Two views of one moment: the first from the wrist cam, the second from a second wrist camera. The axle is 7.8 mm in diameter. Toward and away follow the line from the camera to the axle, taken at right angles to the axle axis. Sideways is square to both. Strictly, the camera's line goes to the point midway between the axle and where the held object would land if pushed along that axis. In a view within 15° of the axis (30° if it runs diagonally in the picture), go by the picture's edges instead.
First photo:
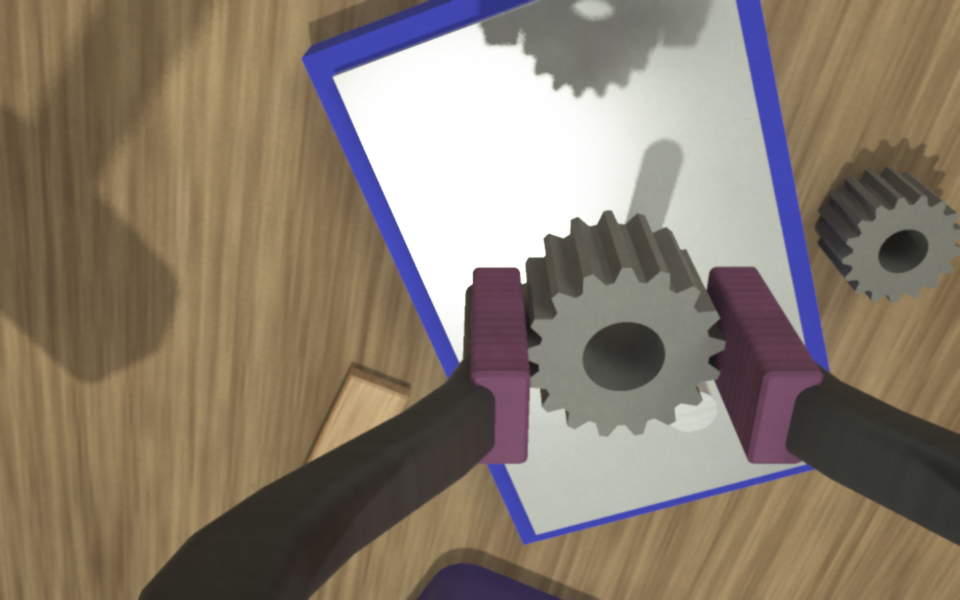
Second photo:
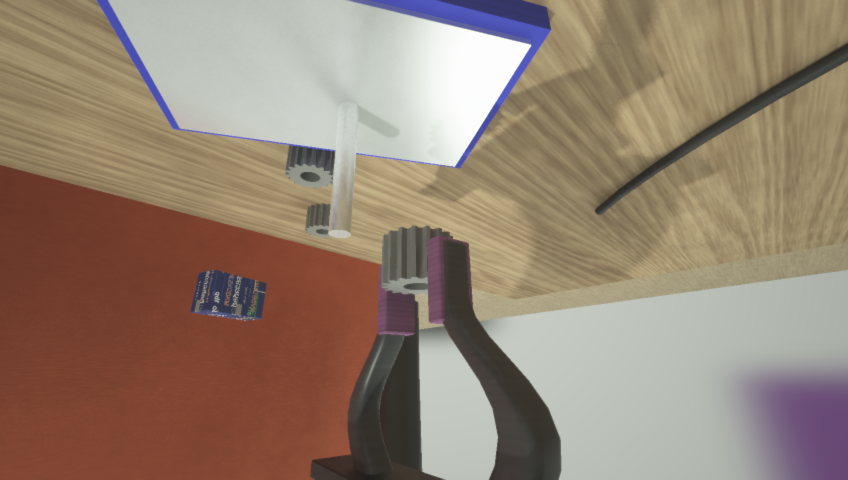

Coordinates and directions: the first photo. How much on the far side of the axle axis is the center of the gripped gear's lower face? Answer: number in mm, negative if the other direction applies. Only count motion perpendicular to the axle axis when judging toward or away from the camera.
-26.4

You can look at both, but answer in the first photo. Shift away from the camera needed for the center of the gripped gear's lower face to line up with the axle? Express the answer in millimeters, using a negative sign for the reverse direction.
26.4
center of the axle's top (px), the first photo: (691, 411)
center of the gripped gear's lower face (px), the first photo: (605, 291)
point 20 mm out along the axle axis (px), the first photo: (724, 502)
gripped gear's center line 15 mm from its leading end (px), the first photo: (621, 349)
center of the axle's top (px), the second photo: (339, 234)
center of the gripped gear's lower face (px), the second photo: (418, 239)
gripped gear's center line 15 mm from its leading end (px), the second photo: (418, 281)
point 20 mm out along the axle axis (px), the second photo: (335, 290)
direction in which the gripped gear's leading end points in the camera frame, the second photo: [-0.02, -0.93, 0.36]
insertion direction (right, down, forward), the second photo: [-0.02, -0.93, 0.36]
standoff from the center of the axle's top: 2.3 mm
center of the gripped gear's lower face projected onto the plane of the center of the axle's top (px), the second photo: (417, 233)
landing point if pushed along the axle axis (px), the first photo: (603, 283)
